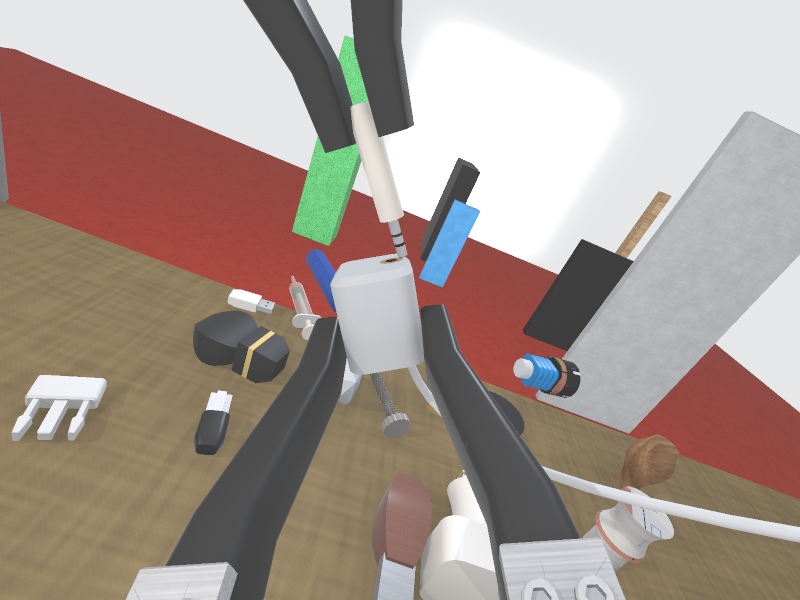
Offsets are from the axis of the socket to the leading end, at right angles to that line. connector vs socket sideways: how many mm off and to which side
4.3 mm, right
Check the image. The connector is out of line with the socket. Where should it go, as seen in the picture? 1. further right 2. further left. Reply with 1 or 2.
2
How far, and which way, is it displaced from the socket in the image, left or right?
4.3 mm right
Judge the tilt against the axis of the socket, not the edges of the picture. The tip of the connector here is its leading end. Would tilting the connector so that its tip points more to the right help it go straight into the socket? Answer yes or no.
no
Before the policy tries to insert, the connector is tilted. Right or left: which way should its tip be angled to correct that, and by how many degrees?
Left, 7 degrees
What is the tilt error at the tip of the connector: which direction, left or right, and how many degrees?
Right, 7°
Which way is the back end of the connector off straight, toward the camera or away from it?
Toward the camera, by 7°.
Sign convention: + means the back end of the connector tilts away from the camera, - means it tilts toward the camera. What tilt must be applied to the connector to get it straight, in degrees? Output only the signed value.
+7
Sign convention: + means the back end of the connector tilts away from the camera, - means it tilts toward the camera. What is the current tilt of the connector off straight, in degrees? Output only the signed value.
-7
